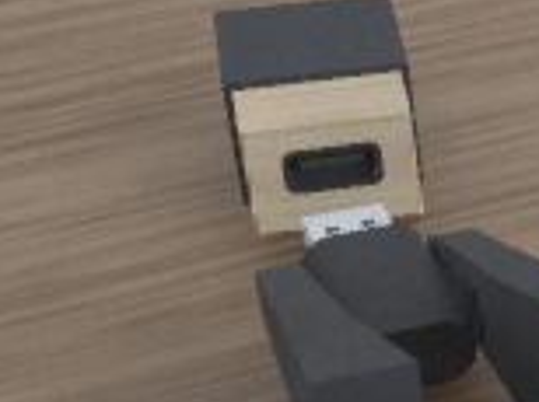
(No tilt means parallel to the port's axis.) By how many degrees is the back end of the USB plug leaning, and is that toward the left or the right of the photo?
8°, toward the right.
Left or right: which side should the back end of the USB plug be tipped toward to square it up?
Left
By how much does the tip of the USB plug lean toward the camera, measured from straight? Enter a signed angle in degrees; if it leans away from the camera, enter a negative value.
-2°
